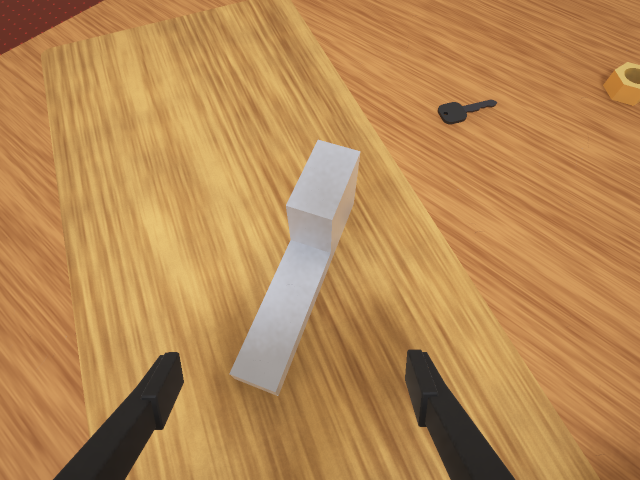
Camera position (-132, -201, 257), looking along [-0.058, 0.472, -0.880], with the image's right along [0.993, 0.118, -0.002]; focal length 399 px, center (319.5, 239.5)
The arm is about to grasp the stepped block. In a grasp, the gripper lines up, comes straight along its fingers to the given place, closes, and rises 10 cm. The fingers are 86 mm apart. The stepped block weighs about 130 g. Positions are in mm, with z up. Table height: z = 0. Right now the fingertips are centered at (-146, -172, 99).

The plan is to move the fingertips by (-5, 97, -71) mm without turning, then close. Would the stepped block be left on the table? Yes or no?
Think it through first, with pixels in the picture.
Open fingertips: (249, 236) and (380, 235)
Their height above the table: 27 mm
Way in: clear.
The fingers overlap it by 13 mm from their tips.
Width at the pads: 30 mm
Once gripped, the pads press on it about 10° from head-on.
Weight: about 130 g
Center of mass: (311, 239)
The pads can hold that.
Answer: No

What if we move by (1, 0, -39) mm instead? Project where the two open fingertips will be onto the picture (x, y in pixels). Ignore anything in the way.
(208, 383) and (391, 381)

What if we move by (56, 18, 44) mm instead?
(334, 300) and (619, 297)

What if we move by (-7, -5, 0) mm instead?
(159, 378) and (386, 375)
